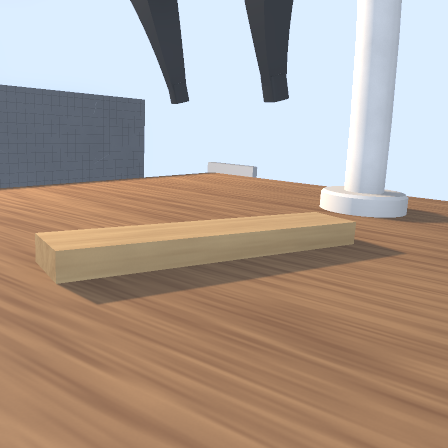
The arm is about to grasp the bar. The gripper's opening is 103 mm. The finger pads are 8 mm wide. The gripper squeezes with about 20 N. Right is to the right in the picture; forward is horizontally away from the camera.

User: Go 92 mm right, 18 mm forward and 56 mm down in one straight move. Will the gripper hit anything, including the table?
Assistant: No.
